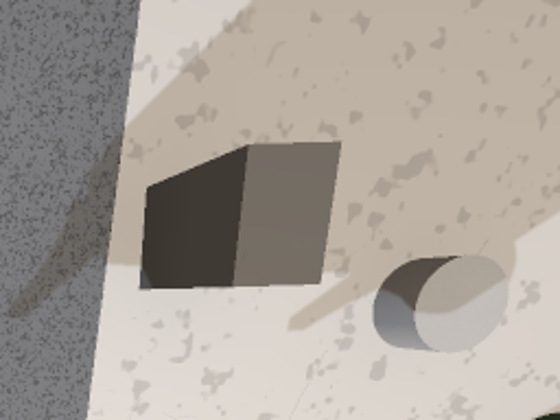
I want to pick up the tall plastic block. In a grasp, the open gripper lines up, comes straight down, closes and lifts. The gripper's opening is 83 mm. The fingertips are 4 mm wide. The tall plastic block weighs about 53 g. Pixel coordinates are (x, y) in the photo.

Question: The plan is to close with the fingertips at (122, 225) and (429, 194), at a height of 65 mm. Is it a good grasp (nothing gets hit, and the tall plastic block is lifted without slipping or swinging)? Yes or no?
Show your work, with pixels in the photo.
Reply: Way in: clear.
The fingers overlap it by 8 mm from their tips.
Width at the pads: 23 mm
Once gripped, the pads press on it head-on.
Weight: about 53 g
Center of mass: (221, 229), 2 mm horizontally from the middle of where it's gripped
The pads can hold that.
Answer: Yes
